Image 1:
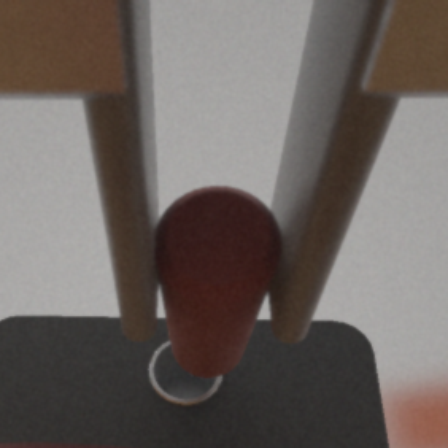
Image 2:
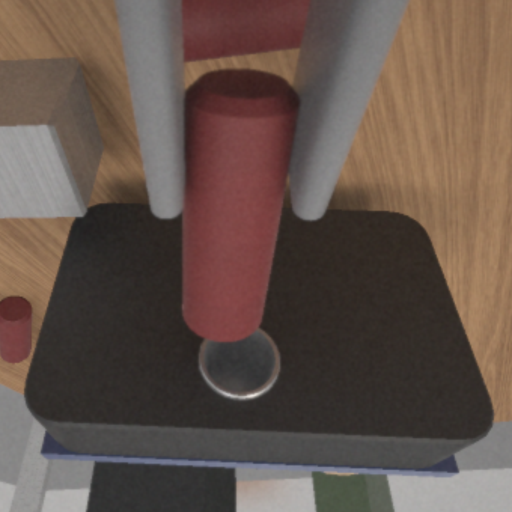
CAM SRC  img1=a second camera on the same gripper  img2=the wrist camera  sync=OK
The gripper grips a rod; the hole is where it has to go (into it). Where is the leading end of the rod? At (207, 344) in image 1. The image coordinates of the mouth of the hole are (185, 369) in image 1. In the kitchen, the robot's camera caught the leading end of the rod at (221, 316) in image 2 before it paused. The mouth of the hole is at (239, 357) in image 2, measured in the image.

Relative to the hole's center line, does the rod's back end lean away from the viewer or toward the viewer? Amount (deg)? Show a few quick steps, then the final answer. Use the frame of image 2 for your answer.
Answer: Tip at (221, 316)
50 mm back along its center line: (241, 101)
If it were straight, that would be at (238, 137)
The difference has a component of 43.1 px away from the viewer
At about 4.0 px/mm, that's 43.1 / 4.0 = 10.8 mm
Its back end leans asin(10.8 / 50) = 12° that way, so its tip points toward the viewer
Final answer: 12 degrees away
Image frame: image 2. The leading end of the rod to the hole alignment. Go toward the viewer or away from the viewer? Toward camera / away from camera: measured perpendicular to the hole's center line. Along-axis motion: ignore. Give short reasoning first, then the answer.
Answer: Image 2: tip at (221, 316), hole at (239, 357)
Image 1: tip at (207, 344), hole at (185, 369)
Let g be the gap along the axis, d the offset away from image 2's camera, and s the offset to the right in image 2
s ≈ -5.7 mm
In image 2 it looks 8.2 mm out along the axis: 0.43 g + 0.9 d + 0.05 s = 8.2
In image 1 it looks 6.3 mm out along the axis: 0.43 g - 0.89 d + 0.14 s = 6.3
Solving: g = 18.1 mm, d = 0.8 mm
Final answer: Toward
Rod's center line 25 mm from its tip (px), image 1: (211, 308)
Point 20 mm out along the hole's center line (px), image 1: (185, 334)
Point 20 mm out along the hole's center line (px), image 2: (246, 319)
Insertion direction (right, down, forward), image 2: [0.00, 0.61, 0.79]
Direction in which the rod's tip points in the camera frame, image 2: [-0.02, 0.77, 0.64]
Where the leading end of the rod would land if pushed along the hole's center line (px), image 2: (218, 350)
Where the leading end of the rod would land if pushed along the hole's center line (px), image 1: (204, 374)
